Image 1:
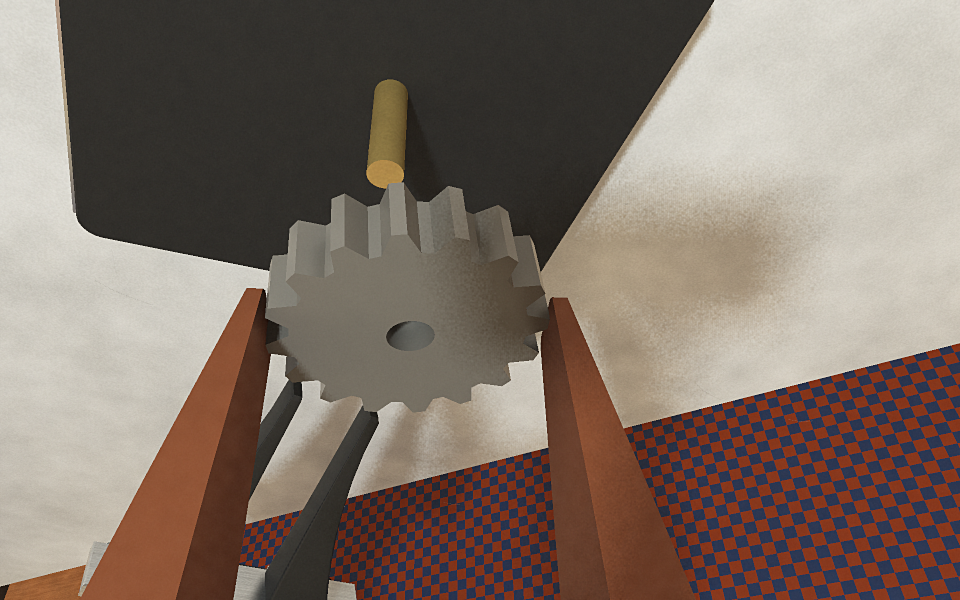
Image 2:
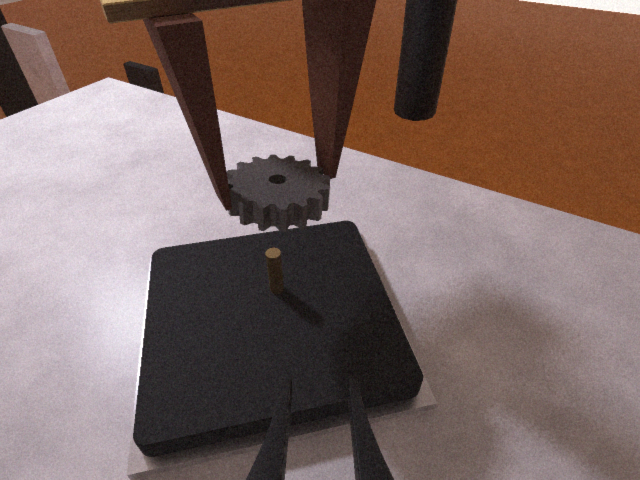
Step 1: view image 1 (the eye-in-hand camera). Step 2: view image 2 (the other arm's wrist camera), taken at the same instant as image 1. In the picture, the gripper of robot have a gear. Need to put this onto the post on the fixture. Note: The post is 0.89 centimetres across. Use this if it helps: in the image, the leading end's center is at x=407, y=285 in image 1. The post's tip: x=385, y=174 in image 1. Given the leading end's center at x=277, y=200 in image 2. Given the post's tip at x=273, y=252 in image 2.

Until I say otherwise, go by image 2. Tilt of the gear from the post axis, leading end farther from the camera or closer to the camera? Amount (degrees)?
closer, 3°

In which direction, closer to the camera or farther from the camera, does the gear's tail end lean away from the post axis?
farther

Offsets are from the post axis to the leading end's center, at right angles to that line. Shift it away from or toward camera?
Toward

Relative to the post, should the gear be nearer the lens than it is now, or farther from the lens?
Nearer

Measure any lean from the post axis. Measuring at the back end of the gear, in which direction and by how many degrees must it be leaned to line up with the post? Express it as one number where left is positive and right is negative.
+4°

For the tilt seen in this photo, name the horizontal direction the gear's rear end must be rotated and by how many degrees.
Left, 4°
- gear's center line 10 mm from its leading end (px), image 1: x=409, y=322
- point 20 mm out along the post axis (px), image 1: x=380, y=234
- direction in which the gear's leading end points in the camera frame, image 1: [-0.11, -0.75, 0.65]
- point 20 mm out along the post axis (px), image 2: x=270, y=227
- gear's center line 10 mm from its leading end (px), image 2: x=277, y=184
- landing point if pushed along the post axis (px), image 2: x=282, y=248
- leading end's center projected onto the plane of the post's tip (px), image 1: x=411, y=172
